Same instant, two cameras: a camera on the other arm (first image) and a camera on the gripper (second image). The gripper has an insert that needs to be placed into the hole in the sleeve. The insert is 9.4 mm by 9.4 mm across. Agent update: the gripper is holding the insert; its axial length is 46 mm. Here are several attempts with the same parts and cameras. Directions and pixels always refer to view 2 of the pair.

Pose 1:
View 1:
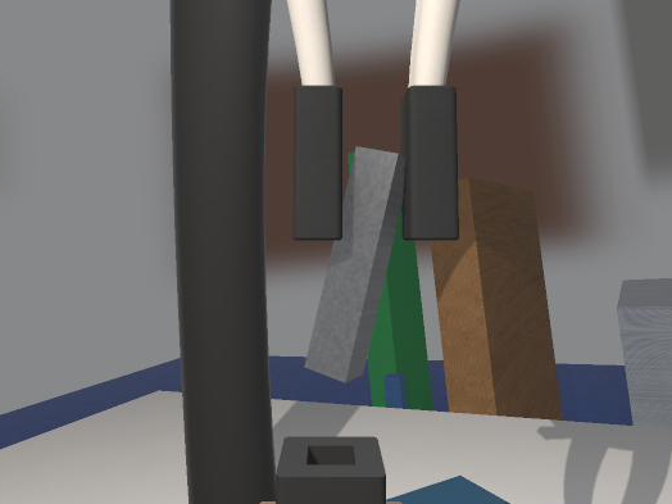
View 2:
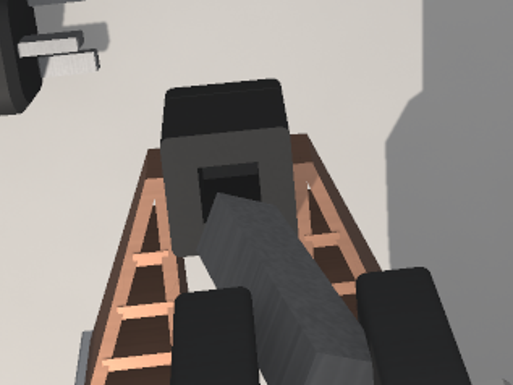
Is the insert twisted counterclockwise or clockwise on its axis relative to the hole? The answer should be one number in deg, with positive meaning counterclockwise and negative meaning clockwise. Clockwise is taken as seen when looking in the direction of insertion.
-25

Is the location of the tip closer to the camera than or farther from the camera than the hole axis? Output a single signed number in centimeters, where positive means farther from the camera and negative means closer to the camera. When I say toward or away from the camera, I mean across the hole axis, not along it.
-0.12

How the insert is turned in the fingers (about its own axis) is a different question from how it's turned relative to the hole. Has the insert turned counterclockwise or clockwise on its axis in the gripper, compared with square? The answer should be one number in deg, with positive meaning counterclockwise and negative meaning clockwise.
-25

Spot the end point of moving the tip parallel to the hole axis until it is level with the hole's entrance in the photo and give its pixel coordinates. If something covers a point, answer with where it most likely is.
(233, 185)

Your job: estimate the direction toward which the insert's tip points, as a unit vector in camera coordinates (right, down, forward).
[-0.34, -0.29, 0.90]

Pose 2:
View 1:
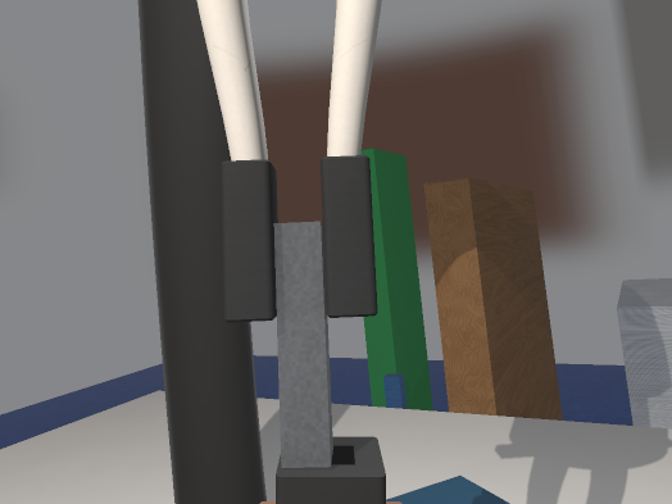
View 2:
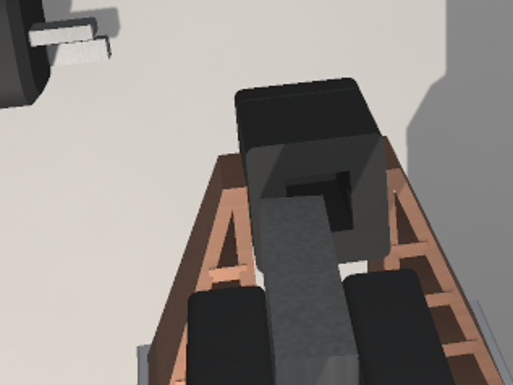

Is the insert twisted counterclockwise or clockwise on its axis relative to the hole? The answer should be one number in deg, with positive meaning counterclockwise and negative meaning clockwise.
-3

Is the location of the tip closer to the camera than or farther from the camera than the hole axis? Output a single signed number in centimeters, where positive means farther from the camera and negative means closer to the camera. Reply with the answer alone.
0.20

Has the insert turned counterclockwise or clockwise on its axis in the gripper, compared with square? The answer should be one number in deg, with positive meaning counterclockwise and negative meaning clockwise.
-3

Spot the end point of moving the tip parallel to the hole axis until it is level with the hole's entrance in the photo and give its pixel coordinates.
(291, 224)

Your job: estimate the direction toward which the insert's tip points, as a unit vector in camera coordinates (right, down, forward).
[-0.11, -0.28, 0.95]
